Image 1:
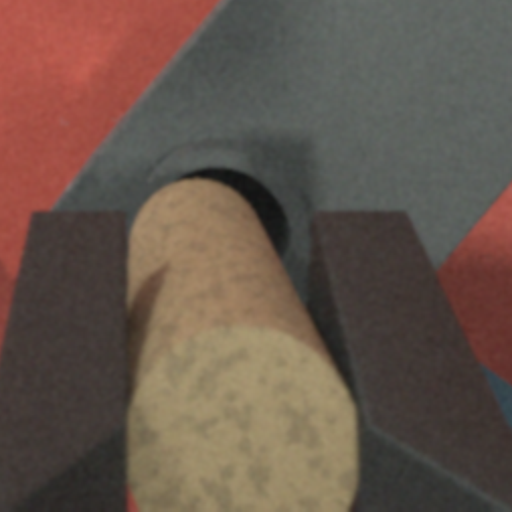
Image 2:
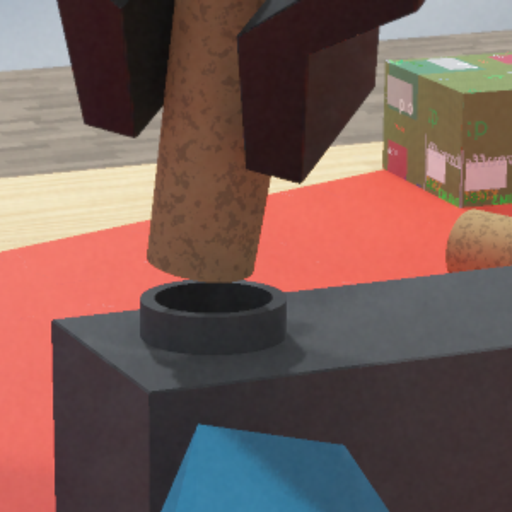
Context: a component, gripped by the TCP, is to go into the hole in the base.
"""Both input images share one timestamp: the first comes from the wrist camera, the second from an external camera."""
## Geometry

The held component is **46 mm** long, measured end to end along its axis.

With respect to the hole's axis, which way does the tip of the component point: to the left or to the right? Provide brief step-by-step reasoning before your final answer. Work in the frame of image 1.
Tip at (197, 249)
30 mm back along its center line: (222, 358)
If it were straight, that would be at (169, 355)
The difference has a component of 52.4 px to the right
At about 11.3 px/mm, that's 52.4 / 11.3 = 4.6 mm
Its rear end leans asin(4.6 / 30) = 9° that way, so its tip points to the left
=> left

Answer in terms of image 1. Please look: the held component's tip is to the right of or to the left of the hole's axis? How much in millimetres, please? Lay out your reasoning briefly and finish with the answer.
Tip at (197, 249), hole at (219, 240)
Gap along the axis ≈ 4.8 mm
Pushed straight in, it lands at (200, 236)
Its miss has a component of 19.8 px to the left
Scale that way ≈ 8.37 px/mm
Offset = 19.8 / 8.37 = 2.4 mm
=> left, 2.4 mm

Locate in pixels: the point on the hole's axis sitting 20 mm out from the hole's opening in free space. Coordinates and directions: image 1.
(207, 300)

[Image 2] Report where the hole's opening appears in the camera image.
(213, 297)

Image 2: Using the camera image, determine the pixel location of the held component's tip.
(200, 263)

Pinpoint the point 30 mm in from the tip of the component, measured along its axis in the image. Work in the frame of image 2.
(229, 63)

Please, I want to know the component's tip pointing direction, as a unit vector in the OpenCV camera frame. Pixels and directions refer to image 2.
[-0.12, 0.90, 0.42]

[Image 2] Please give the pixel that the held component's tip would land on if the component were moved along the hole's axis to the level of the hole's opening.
(200, 295)

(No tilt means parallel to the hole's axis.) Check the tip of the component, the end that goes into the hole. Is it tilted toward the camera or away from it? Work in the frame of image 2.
Away from it

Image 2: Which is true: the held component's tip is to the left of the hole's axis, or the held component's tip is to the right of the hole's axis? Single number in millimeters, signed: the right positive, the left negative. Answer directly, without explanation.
-1.9

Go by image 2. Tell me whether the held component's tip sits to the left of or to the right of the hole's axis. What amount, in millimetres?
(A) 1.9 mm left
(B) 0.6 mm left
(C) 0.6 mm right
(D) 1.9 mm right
A
